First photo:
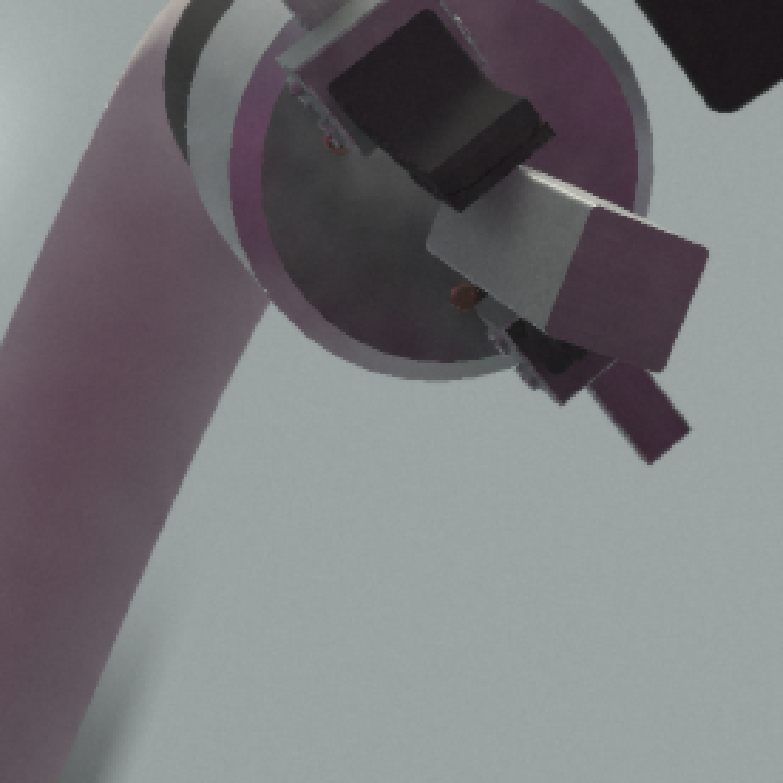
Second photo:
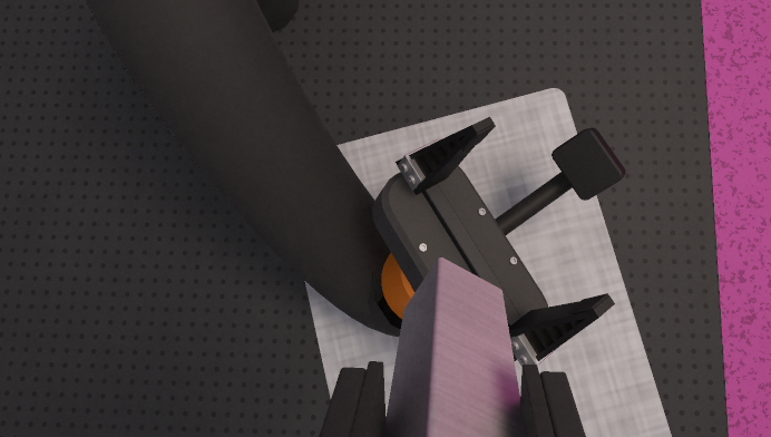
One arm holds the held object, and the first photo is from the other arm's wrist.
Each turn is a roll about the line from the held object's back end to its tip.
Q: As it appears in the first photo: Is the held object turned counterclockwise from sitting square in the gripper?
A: Yes

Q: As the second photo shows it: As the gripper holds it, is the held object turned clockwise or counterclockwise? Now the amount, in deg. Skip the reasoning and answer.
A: 31 degrees clockwise

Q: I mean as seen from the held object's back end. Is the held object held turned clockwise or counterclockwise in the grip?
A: Clockwise

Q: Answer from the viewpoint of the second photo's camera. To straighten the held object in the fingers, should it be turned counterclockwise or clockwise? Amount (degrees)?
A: 31 degrees counterclockwise

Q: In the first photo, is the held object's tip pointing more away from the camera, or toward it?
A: Toward
